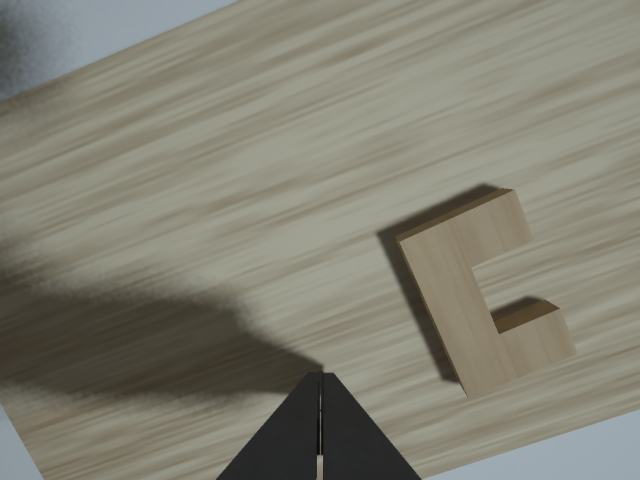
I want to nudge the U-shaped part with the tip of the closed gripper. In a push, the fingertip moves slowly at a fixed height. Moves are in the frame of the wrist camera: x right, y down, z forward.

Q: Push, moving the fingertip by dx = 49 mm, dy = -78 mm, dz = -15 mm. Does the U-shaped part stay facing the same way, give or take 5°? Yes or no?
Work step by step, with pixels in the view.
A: The push goes from (320, 386) to (445, 202).
In the view, it goes mostly up.
The center of mass is at (477, 297).
The push's line passes left of the center of mass.
Pushing up, left of the center of mass, turns it clockwise.
Answer: No
